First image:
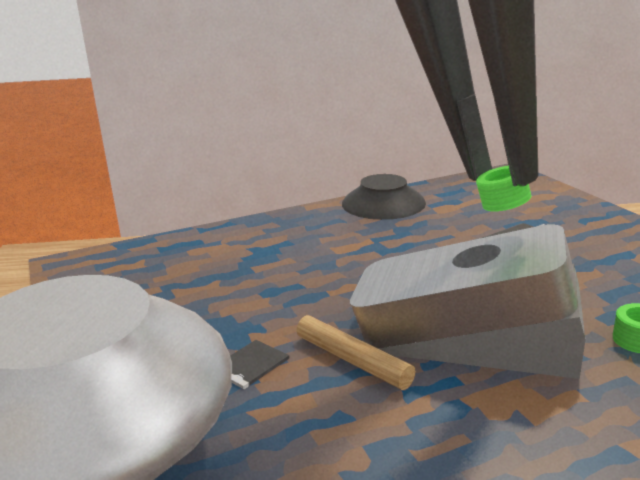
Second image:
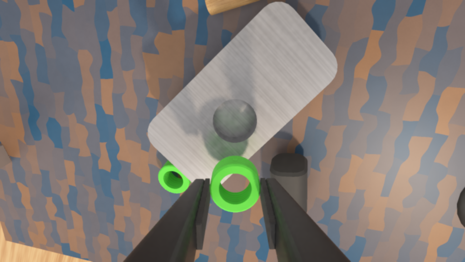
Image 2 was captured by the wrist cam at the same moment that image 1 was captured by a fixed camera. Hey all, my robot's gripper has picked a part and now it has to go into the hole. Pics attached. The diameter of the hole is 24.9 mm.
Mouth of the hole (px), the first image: (476, 255)
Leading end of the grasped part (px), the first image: (506, 201)
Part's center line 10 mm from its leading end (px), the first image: (502, 183)
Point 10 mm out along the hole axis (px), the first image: (470, 238)
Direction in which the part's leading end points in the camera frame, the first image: [0.32, 0.88, 0.34]
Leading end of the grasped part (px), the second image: (235, 178)
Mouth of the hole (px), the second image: (234, 121)
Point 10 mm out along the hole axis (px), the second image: (235, 124)
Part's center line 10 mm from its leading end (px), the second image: (235, 185)
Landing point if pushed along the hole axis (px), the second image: (234, 167)
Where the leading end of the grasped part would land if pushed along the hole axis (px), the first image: (515, 232)
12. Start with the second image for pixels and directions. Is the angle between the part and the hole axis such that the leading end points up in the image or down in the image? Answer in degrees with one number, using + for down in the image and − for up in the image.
-1
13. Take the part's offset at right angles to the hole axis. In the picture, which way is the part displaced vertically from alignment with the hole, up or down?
Down
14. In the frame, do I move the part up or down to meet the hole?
up
